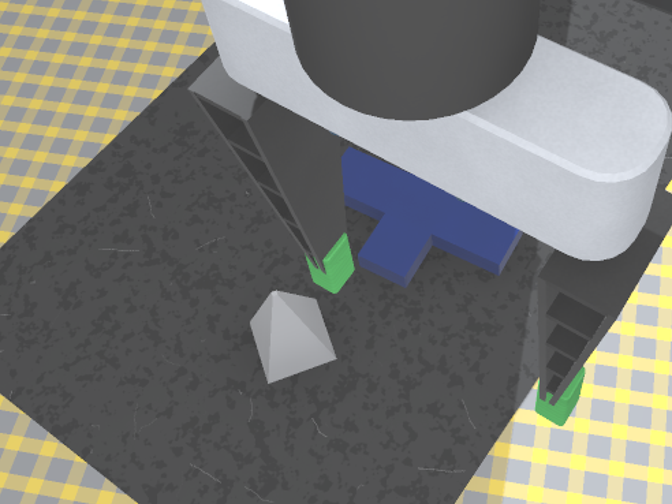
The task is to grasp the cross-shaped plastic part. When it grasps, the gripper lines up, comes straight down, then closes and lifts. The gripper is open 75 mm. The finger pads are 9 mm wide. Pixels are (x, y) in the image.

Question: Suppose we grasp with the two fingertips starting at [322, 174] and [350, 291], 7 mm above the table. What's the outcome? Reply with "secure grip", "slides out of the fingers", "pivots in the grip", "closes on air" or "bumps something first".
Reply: slides out of the fingers
